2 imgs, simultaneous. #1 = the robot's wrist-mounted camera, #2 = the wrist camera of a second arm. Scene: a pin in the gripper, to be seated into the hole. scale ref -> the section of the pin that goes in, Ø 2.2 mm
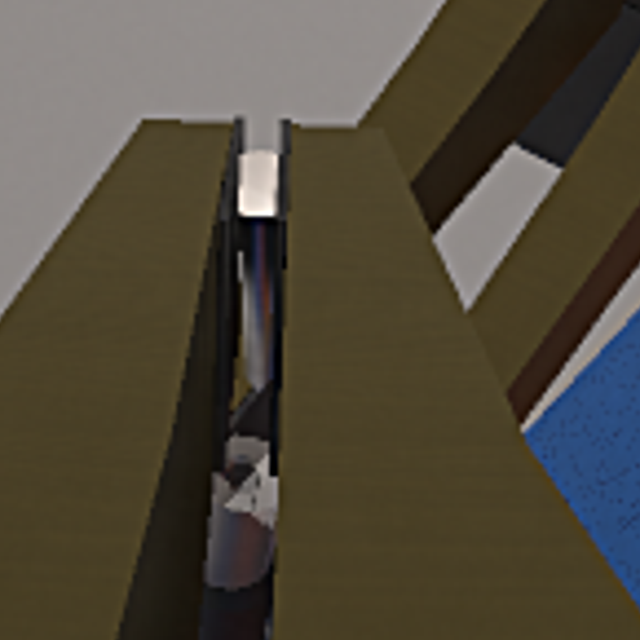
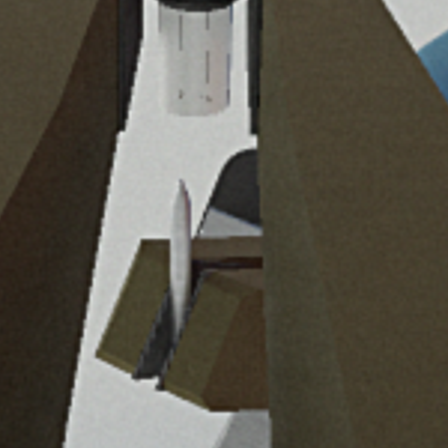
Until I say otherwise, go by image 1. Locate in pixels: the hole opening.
[243, 473]

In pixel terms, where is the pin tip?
[258, 389]

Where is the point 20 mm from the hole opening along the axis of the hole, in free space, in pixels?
[278, 314]

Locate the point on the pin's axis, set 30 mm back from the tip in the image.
[259, 191]

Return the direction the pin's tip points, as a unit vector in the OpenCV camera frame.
[-0.06, 0.63, 0.77]

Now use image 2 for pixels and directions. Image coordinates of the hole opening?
[193, 102]

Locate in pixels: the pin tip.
[181, 180]

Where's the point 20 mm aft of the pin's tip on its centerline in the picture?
[181, 306]

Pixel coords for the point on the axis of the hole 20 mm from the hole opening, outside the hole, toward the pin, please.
[189, 265]

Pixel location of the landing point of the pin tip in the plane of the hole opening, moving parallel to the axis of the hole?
[182, 109]

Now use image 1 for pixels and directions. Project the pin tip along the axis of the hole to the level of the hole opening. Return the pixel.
[245, 451]

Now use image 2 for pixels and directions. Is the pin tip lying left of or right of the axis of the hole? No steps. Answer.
left

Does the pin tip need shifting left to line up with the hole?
no

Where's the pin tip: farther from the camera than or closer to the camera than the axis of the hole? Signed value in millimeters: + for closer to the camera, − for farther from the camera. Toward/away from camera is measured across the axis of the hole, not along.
2.0

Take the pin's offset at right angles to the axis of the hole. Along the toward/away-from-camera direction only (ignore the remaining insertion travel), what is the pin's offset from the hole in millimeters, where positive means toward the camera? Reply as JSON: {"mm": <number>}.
{"mm": 2.0}

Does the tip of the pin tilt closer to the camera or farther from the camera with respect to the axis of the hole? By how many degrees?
closer, 15°
